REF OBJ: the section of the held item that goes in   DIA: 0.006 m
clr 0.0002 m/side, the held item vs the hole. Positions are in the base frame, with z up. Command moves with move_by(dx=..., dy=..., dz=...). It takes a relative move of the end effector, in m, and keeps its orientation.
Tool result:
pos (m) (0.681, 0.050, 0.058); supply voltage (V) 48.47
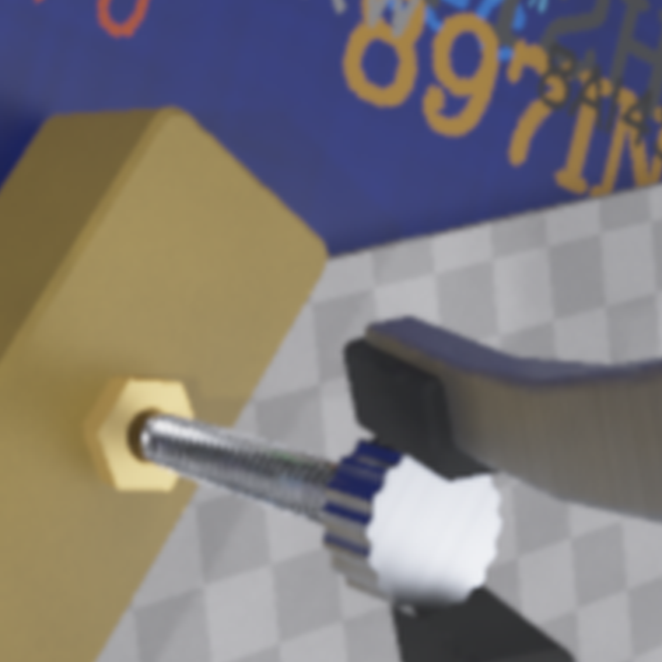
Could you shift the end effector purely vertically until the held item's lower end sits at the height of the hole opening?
move_by(dx=0.000, dy=0.000, dz=-0.002)
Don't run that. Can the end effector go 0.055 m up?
move_by(dx=0.000, dy=0.000, dz=0.055)
